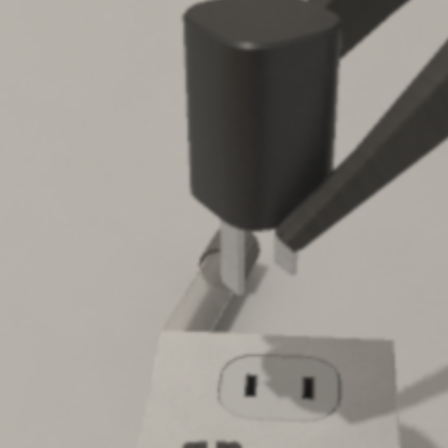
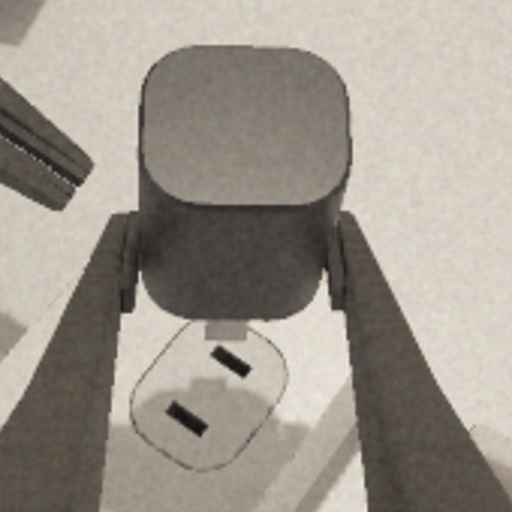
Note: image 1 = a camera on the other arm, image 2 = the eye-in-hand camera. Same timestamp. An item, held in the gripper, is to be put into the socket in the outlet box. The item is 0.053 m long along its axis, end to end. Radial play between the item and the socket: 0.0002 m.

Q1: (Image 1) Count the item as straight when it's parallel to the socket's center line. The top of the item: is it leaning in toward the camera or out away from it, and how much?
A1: Out away from the camera, 4 degrees
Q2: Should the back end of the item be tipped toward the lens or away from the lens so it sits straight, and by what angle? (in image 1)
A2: Toward the lens, 4°
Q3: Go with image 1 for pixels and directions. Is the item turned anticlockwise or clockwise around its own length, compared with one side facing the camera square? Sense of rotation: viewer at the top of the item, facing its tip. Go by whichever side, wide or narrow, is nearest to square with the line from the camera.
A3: anticlockwise
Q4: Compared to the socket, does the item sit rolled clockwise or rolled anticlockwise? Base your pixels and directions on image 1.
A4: anticlockwise
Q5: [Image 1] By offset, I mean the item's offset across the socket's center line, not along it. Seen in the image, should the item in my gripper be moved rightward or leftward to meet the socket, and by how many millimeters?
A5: Rightward, 4.7 mm
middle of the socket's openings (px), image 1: (279, 386)
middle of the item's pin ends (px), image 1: (259, 279)
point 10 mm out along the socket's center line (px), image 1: (280, 352)
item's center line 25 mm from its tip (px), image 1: (260, 165)
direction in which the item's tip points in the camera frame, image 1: [0.02, 0.78, 0.63]
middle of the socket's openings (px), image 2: (209, 389)
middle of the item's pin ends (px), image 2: (224, 298)
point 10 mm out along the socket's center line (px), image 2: (208, 368)
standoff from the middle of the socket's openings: 29.1 mm
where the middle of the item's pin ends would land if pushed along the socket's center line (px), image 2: (226, 369)
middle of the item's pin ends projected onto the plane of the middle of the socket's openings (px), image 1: (258, 385)
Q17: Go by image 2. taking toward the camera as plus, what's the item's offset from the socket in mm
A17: -3.6 mm
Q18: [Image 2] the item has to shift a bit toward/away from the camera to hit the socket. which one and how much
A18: toward, 3.6 mm
